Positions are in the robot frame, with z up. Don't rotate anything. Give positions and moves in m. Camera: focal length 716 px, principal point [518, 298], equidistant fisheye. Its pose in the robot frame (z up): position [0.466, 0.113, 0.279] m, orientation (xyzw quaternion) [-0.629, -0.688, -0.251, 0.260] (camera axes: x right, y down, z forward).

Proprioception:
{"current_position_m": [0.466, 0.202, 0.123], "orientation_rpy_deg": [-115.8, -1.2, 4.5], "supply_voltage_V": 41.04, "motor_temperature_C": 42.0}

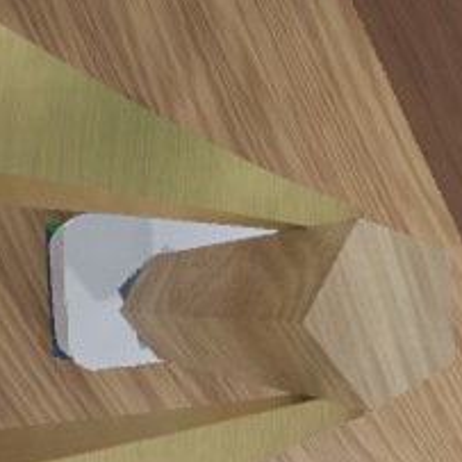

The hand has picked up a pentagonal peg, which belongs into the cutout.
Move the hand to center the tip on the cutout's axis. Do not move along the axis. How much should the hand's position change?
[-0.002, 0.006, 0.000]

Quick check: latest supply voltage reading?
41.04 V

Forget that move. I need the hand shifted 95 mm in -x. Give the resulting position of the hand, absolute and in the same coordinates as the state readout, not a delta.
[0.371, 0.202, 0.123]
